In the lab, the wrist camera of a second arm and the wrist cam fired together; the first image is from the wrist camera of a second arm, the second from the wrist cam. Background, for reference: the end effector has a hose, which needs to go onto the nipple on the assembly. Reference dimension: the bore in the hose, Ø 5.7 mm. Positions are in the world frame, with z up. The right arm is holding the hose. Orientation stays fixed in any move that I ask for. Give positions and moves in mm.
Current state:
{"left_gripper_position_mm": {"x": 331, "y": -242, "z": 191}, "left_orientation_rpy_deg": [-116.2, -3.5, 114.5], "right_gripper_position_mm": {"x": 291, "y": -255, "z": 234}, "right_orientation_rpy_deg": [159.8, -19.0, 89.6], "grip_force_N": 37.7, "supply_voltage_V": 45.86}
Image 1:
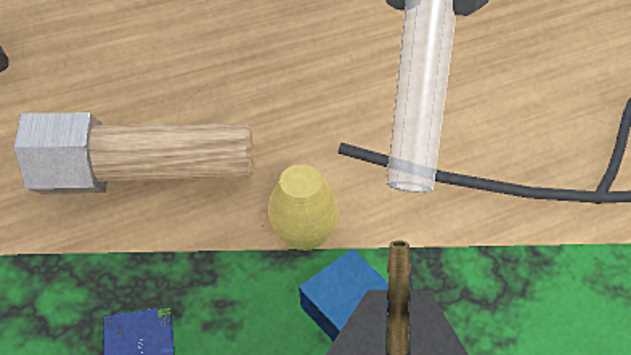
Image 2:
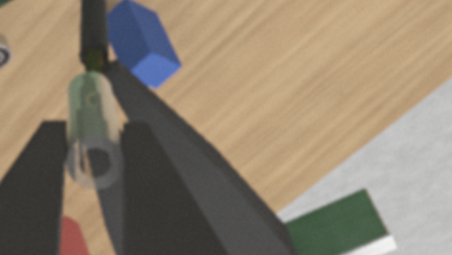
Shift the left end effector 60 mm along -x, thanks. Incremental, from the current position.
{"x": -60, "y": 0, "z": 0}
